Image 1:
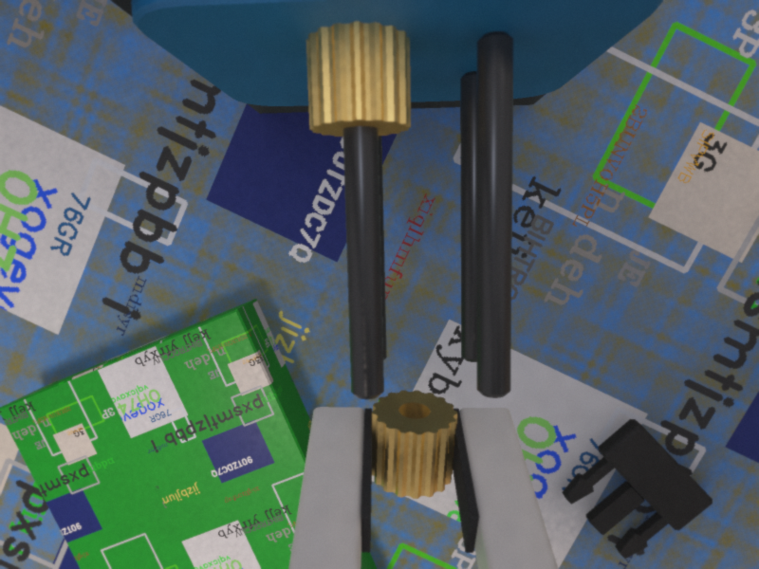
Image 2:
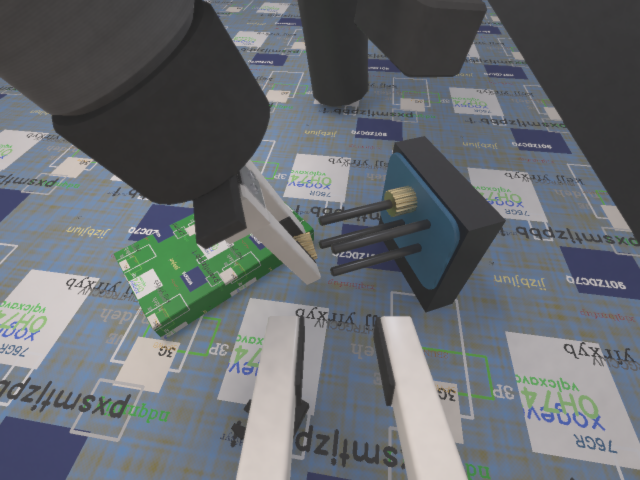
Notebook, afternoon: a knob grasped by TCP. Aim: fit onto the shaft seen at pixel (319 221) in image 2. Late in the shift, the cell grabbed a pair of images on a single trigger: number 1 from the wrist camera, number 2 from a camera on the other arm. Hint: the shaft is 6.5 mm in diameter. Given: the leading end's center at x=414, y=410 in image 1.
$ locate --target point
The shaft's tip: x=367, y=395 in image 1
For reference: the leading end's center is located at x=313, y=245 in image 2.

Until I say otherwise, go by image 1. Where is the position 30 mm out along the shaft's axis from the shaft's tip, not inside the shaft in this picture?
x=371, y=537
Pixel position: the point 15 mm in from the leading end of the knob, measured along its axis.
x=411, y=469
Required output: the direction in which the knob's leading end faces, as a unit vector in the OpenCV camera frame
[0.03, -0.96, -0.29]
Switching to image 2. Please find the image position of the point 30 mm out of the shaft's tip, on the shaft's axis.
x=274, y=232
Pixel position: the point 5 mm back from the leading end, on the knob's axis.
x=306, y=247
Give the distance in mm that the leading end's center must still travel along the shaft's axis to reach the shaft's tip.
7.3 mm
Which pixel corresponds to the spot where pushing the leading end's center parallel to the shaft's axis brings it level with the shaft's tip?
x=323, y=242
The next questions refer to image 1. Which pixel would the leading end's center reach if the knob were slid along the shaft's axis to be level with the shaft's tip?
x=414, y=378
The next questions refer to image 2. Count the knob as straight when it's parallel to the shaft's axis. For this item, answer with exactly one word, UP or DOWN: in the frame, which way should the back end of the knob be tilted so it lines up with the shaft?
UP
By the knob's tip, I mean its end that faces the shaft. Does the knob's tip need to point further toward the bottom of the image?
Yes
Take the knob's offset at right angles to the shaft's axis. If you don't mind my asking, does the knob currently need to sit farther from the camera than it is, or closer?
closer
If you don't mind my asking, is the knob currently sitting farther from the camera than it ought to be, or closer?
farther
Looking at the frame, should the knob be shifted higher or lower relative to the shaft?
Higher
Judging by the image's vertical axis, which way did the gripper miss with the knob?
Down
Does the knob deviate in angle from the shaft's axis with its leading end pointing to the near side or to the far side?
Near side
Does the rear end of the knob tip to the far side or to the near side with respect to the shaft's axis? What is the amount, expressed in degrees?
Far side, 9°
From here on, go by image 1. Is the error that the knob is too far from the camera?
Yes
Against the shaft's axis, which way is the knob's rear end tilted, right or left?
Left
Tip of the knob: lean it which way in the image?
Left
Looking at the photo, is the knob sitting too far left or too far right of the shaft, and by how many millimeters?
Too far right, 9.6 mm
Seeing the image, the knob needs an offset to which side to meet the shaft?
The left
